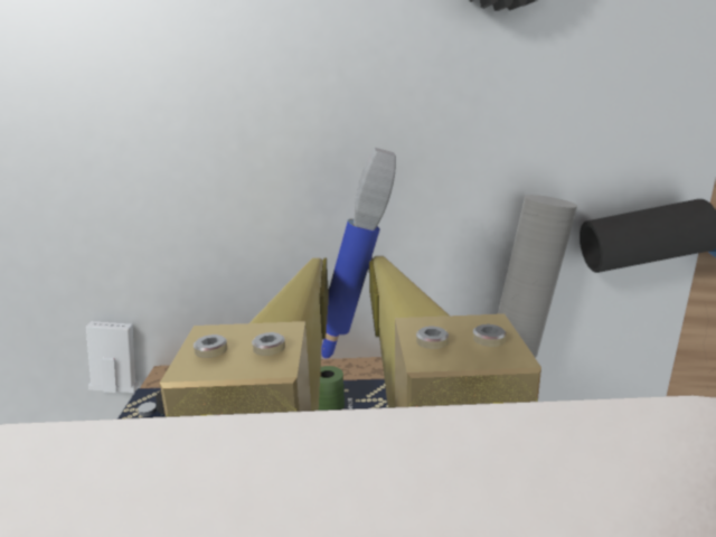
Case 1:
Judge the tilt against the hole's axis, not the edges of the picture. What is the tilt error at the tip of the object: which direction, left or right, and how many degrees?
Left, 17°
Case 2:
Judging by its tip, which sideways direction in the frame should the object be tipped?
Right
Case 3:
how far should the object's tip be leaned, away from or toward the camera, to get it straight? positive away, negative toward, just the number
-2°
